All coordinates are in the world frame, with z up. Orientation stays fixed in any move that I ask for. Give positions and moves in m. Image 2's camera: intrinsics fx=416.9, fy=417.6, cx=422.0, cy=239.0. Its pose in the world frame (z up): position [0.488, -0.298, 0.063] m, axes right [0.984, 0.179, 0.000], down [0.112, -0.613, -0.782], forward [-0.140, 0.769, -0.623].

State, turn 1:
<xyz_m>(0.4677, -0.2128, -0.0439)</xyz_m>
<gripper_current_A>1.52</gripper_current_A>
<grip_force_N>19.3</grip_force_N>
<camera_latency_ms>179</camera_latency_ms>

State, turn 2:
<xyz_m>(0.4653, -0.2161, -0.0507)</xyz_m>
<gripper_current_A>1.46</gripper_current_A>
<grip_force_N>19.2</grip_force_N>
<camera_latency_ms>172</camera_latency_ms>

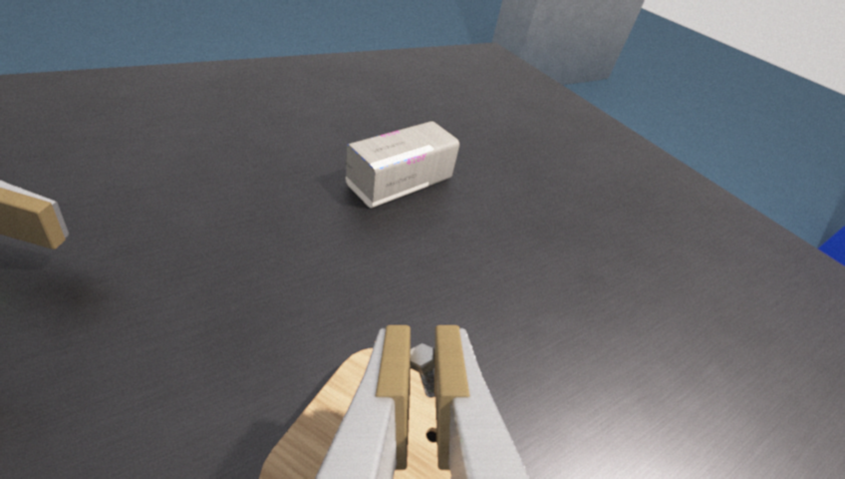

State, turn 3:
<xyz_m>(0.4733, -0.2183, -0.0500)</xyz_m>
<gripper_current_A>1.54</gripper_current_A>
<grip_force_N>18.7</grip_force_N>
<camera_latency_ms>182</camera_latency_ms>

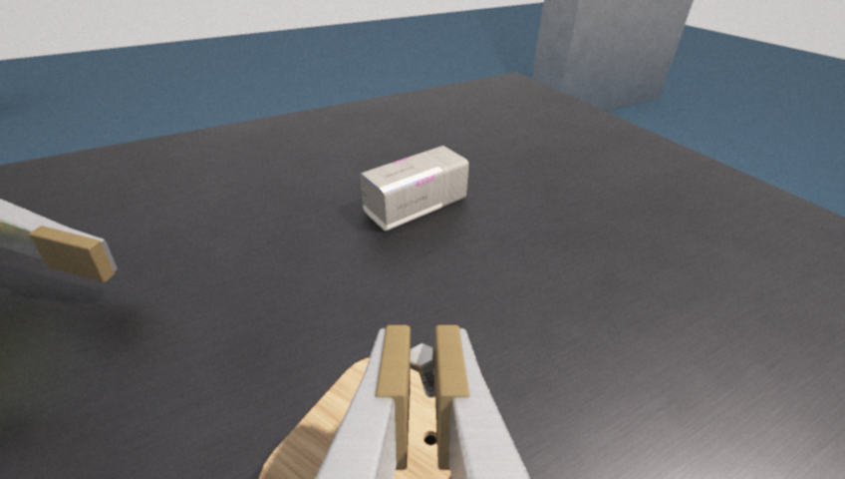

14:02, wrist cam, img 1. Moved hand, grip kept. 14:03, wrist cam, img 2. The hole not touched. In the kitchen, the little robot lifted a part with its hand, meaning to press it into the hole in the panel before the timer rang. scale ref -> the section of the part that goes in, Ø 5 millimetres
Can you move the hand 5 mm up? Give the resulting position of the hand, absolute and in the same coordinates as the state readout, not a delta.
(0.4733, -0.2183, -0.0450)
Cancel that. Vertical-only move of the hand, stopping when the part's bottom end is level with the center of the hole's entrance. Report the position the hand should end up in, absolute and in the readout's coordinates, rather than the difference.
(0.4733, -0.2183, -0.0798)
